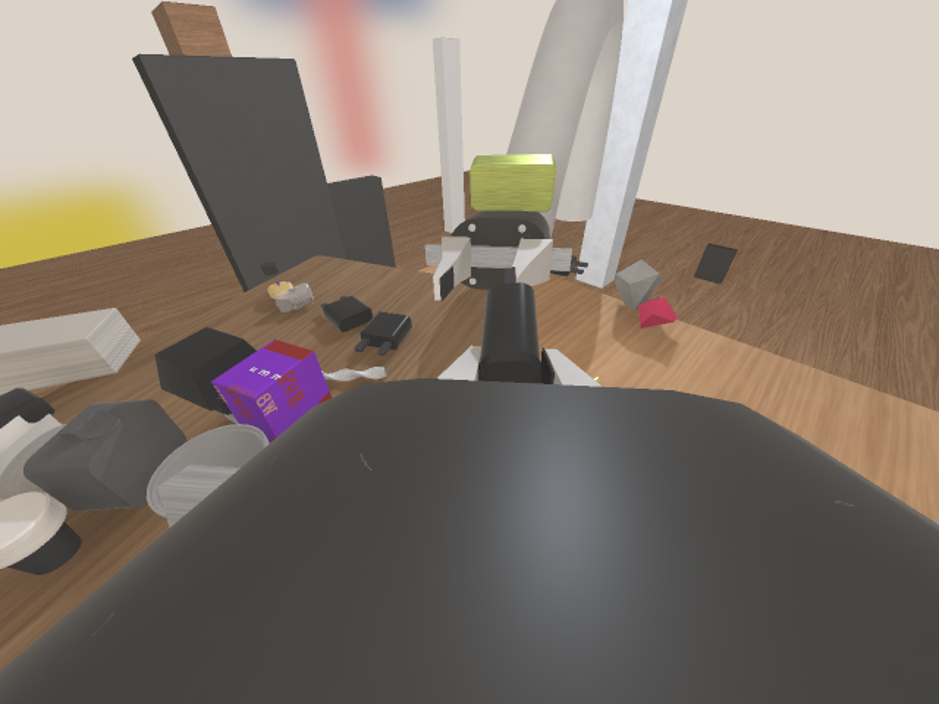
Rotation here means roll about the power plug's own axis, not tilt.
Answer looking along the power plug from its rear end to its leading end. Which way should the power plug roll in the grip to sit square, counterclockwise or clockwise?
Clockwise
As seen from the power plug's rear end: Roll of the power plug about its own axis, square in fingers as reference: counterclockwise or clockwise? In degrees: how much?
8° counterclockwise
